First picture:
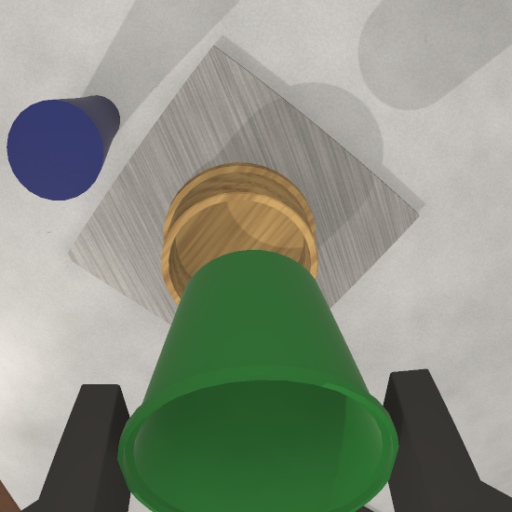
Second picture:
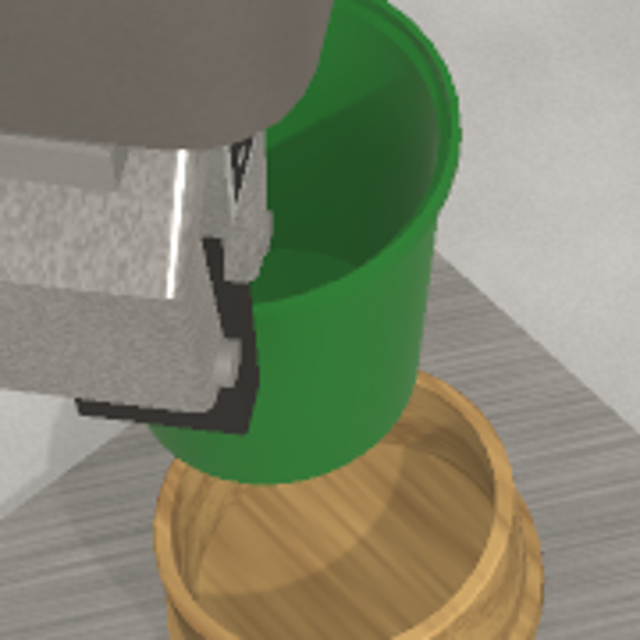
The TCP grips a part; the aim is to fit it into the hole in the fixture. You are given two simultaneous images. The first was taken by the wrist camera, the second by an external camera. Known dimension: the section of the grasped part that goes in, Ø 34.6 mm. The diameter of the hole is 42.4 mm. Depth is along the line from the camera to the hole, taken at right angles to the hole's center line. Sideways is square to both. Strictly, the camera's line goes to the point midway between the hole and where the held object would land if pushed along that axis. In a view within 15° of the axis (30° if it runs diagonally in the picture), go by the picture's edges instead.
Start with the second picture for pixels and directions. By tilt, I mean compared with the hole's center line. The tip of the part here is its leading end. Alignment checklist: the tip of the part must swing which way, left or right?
right

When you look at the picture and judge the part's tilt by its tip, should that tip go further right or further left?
The tip should go further right.

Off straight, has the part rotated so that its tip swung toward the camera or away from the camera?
Away from the camera

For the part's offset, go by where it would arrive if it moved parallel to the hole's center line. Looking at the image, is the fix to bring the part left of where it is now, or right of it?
The fix is to bring it right.

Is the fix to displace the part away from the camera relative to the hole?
No

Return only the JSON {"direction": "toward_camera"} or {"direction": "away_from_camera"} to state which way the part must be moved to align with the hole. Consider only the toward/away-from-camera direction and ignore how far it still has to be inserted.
{"direction": "toward_camera"}
